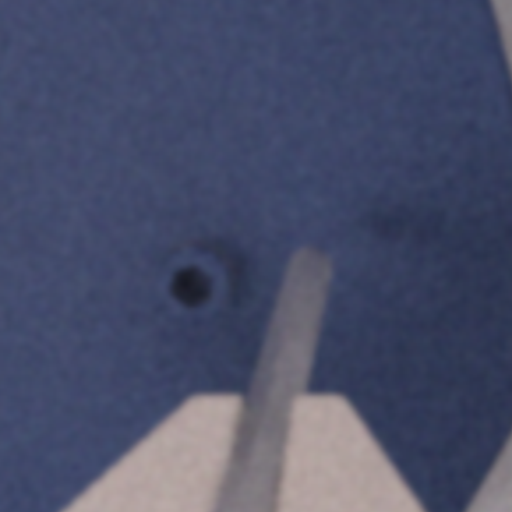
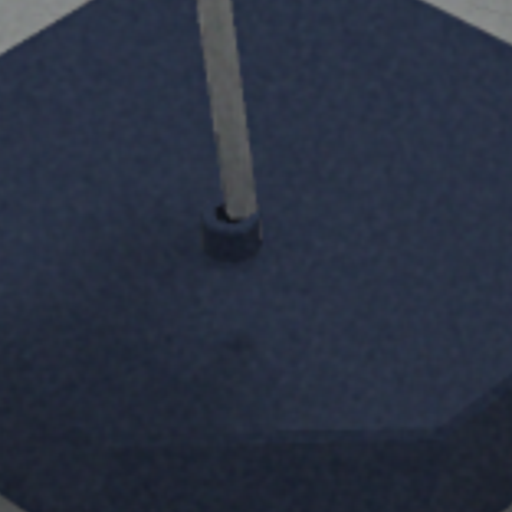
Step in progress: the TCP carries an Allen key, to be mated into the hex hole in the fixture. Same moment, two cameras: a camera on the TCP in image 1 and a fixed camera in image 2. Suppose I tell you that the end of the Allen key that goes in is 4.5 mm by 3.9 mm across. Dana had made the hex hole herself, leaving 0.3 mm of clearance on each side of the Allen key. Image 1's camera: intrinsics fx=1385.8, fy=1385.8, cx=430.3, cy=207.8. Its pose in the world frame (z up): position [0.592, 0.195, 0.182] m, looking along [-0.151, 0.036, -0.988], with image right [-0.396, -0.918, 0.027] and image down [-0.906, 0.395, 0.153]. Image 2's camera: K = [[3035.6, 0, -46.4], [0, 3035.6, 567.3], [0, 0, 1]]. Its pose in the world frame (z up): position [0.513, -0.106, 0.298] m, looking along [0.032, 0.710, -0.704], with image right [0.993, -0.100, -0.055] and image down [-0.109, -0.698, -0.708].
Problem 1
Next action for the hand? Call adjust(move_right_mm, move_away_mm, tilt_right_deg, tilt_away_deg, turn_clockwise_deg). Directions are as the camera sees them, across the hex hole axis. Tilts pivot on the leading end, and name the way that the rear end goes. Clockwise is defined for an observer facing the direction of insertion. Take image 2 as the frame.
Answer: adjust(-1.4, 14.7, 7, -3, 10)
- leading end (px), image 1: (311, 264)
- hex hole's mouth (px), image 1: (191, 286)
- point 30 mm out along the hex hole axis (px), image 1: (144, 356)
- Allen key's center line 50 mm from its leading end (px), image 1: (250, 499)
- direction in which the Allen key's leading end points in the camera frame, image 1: [0.00, -0.28, 0.96]
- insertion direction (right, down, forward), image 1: [-0.03, -0.15, 0.99]
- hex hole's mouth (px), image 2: (231, 212)
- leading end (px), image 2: (241, 211)
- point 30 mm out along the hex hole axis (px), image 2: (233, 35)
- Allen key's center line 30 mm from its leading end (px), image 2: (215, 19)
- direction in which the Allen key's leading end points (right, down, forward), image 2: [0.17, 0.74, 0.65]
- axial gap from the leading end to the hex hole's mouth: 12 mm
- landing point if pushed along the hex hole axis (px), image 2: (240, 279)
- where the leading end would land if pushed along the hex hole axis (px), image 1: (317, 243)
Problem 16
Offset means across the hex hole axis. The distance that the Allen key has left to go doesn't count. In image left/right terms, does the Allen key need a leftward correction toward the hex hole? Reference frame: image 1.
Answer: Yes
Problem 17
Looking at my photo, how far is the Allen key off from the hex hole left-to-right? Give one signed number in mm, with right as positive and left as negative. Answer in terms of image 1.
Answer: +14 mm
